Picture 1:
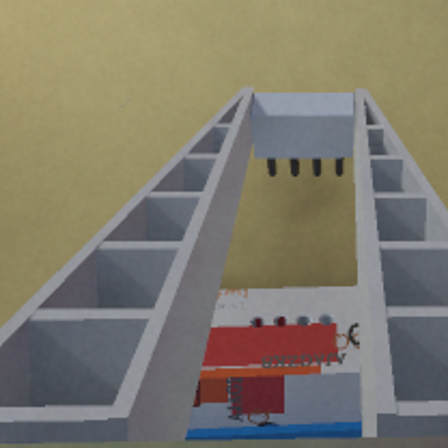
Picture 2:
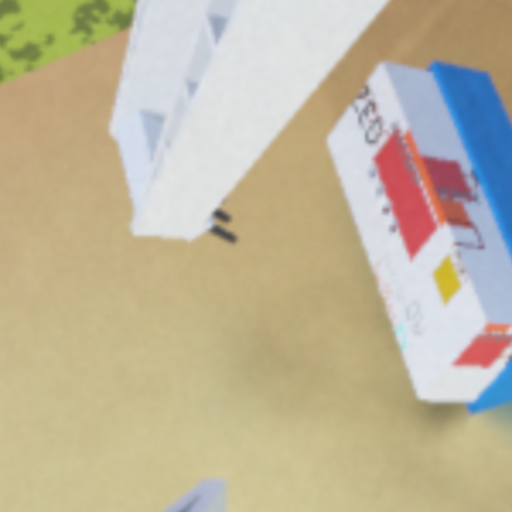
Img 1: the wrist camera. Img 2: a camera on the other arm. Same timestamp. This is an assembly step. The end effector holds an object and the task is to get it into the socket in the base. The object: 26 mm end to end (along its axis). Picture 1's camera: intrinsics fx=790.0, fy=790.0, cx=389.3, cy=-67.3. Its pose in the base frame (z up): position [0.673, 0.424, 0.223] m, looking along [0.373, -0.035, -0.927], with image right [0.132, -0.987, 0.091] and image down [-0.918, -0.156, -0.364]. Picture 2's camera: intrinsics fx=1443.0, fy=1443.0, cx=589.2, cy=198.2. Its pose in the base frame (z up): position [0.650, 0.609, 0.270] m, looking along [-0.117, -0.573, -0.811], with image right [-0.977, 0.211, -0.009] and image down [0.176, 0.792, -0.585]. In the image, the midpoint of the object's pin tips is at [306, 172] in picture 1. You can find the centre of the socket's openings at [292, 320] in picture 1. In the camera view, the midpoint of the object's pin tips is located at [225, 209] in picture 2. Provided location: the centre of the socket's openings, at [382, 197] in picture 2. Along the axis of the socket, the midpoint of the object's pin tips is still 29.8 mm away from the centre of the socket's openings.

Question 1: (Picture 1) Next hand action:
Tilt the object's tail end 25 degrees away from the camera, pivoting on its tip. Move the object 3 mm left and 12 mm towards the camera. Then push it straight in.
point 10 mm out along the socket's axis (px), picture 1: [292, 283]
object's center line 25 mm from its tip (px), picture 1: [303, 106]
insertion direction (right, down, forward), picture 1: [-0.04, 0.96, 0.28]
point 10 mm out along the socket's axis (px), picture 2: [341, 191]
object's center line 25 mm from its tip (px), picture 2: [140, 161]
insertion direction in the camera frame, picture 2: [0.74, 0.12, 0.66]
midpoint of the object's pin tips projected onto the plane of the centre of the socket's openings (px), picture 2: [350, 225]
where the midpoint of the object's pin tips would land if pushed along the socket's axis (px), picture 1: [305, 281]
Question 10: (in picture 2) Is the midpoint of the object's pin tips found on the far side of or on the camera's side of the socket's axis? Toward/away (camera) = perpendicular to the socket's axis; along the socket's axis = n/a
far side
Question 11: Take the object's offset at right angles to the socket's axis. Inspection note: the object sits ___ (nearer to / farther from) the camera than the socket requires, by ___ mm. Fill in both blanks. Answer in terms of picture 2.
Farther from, 11 mm
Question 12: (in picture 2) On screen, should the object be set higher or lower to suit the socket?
higher
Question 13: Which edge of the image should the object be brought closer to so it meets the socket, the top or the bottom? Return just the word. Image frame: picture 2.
top
